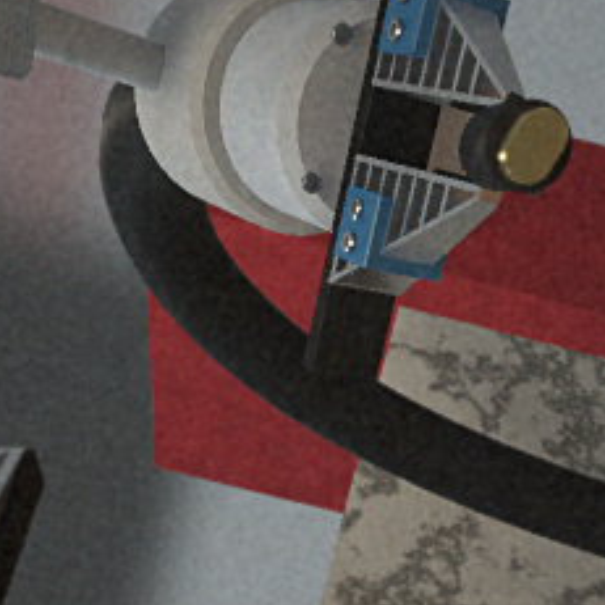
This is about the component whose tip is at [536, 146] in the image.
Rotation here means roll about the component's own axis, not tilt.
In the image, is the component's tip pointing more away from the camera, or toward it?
Toward

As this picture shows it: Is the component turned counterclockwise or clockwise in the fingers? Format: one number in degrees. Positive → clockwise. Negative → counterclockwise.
18
